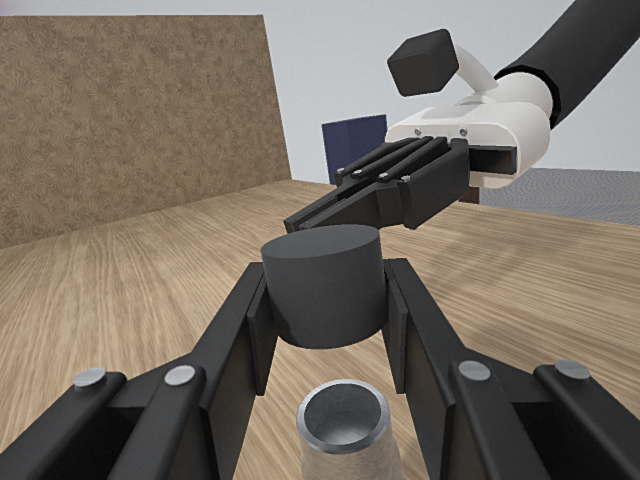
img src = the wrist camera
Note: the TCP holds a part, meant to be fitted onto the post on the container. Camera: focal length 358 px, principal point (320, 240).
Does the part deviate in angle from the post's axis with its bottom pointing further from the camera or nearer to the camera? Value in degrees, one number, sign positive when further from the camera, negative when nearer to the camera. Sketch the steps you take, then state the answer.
Bottom at (331, 319)
20 mm back along its center line: (321, 253)
If it were straight, that would be at (321, 255)
The difference has a component of 2.4 px further from the camera
At about 1.32 px/mm, that's 2.4 / 1.32 = 1.8 mm
Its top leans asin(1.8 / 20) = 5° that way, so its bottom points nearer to the camera
Final answer: -5
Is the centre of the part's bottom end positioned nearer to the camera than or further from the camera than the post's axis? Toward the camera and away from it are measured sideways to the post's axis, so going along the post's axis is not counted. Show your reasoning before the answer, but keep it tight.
Bottom at (331, 319), post at (342, 410)
Gap along the axis ≈ 26.5 mm
Pushed straight on, it lands at (343, 391)
Its miss has a component of 18.5 px further from the camera
Scale that way ≈ 2.47 px/mm
Offset = 18.5 / 2.47 = 7.5 mm
Final answer: Further
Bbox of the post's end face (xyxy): [297, 379, 387, 450]
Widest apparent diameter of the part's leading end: 113 px
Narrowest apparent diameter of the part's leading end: 52 px
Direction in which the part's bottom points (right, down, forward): [0.15, 0.96, 0.24]
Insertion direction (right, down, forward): [0.15, 0.93, 0.32]
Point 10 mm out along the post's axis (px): (337, 383)
